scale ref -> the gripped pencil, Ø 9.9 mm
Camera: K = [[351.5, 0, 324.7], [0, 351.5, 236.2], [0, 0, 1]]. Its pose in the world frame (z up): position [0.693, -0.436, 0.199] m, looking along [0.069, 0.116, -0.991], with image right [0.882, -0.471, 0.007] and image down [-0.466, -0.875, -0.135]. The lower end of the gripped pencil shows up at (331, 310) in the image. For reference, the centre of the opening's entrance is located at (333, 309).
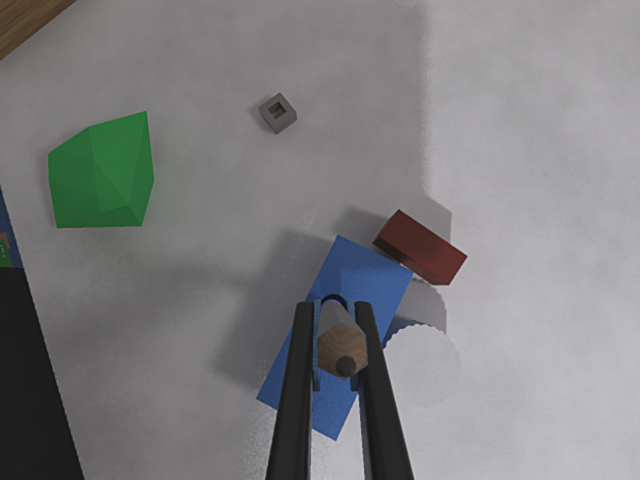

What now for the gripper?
It's lined up and straight, so push it straight in.
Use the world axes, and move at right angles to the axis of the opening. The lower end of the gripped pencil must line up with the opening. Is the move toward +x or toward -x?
+x
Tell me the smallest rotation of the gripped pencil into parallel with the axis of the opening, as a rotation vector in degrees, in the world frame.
[0, 0, 0]
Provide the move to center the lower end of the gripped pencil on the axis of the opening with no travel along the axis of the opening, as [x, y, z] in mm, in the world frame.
[0.8, -0.4, 0.0]
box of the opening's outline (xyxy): [318, 294, 348, 324]
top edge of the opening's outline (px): (333, 294)
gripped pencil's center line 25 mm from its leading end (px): (333, 315)
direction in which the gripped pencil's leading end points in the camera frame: [0.00, 0.13, 0.99]
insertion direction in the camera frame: [-0.01, 0.14, 0.99]
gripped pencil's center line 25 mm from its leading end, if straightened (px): (333, 315)
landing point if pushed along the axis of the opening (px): (331, 309)
